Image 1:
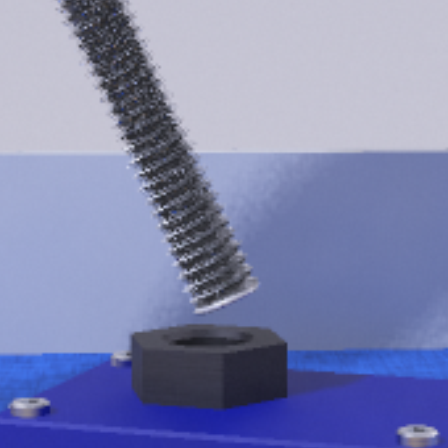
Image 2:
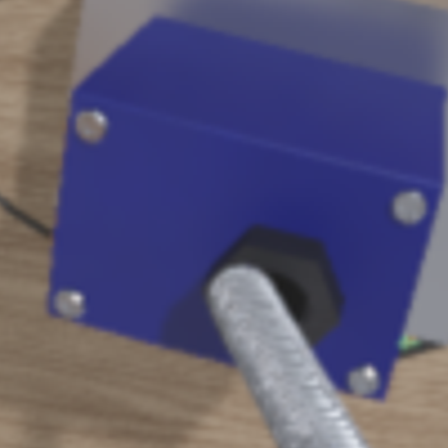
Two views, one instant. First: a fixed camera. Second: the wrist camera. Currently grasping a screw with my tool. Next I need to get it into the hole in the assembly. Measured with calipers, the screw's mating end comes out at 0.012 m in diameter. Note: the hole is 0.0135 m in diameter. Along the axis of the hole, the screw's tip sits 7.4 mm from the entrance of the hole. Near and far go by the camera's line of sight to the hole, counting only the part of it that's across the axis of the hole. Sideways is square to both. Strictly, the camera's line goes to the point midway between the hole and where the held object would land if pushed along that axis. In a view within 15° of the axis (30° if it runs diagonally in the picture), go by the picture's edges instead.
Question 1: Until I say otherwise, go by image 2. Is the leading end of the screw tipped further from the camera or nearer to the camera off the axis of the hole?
further

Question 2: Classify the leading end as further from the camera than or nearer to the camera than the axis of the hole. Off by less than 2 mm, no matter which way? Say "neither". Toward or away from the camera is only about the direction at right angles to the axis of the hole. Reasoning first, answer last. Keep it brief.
Image 2: leading end at (239, 294), hole at (270, 306)
Image 1: leading end at (228, 300), hole at (207, 337)
Let g be the gap along the axis, d the offset away from image 2's camera, and s the offset to the right in image 2
s ≈ -6.1 mm
In image 2 it looks -0.3 mm out along the axis: 0.52 g + 0.85 d + 0.02 s = -0.3
In image 1 it looks 6.0 mm out along the axis: 0.98 g + 0.16 d + 0.08 s = 6.0
Solving: g = 7.4 mm, d = -4.7 mm
Answer: nearer

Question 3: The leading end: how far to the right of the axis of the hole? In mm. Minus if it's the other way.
-6.1
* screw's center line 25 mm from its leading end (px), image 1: (163, 158)
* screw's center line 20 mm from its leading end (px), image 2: (267, 347)
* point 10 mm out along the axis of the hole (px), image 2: (261, 333)
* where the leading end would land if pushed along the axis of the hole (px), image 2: (246, 275)
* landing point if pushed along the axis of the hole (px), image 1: (228, 345)

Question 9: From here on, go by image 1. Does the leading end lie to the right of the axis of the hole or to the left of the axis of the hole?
right

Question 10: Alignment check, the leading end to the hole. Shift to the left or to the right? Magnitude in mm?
3.4 mm left
